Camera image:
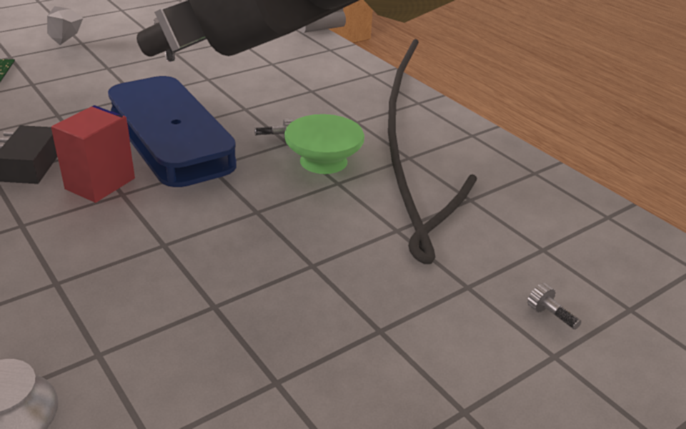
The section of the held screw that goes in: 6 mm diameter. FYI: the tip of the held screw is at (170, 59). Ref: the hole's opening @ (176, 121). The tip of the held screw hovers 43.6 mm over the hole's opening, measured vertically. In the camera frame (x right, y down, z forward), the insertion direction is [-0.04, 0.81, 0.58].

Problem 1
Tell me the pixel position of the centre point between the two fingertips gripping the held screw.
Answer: (165, 36)

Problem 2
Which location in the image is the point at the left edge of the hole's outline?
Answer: (170, 122)

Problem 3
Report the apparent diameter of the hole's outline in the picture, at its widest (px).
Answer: 10 px

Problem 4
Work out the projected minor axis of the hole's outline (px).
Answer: 5 px

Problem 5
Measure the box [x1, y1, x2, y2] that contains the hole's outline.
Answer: [170, 119, 181, 124]

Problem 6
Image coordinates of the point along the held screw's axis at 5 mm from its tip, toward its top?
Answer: (169, 52)

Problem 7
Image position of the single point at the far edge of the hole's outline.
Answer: (175, 119)

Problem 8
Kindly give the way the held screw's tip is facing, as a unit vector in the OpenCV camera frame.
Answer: [-0.03, 0.79, 0.61]

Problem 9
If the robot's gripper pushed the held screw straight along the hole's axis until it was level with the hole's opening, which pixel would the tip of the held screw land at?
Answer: (176, 121)

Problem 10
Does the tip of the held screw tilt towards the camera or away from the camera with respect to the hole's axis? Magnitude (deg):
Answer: Unclear from this view: probably between 13° towards and 16° away. I'd look again from closer, or from another side.

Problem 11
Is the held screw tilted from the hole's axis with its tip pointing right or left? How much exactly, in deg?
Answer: Right, 1°
